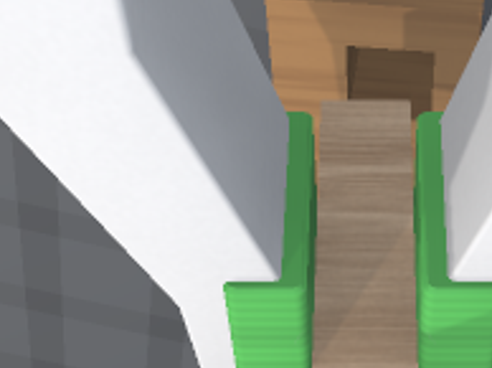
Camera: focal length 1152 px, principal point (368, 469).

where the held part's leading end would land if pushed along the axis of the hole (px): (374, 82)
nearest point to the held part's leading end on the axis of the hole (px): (381, 136)
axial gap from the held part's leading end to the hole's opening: 0.95 cm
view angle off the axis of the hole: 41 degrees
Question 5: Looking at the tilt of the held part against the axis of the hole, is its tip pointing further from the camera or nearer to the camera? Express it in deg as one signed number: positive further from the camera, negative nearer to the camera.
3
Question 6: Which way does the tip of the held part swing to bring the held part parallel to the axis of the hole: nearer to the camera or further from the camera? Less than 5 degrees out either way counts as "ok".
ok
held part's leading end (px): (365, 134)
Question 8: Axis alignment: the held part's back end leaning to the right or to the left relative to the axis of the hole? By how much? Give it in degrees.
6 degrees right
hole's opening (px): (389, 84)
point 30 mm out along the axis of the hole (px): (362, 262)
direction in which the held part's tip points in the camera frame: [0.00, -0.84, 0.54]
